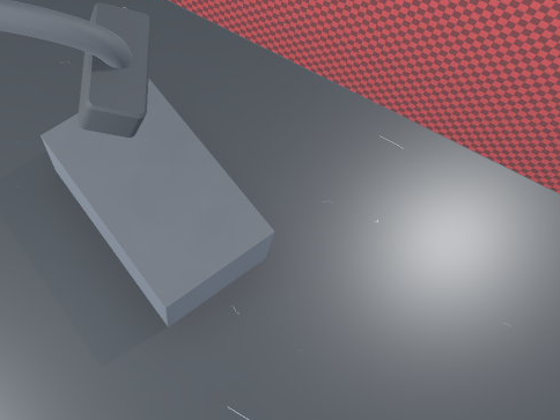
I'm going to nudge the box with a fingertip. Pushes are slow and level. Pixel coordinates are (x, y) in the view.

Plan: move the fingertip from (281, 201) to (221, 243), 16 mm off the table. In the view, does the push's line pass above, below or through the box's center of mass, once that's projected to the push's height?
Below it

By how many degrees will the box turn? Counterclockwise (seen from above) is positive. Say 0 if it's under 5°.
-17
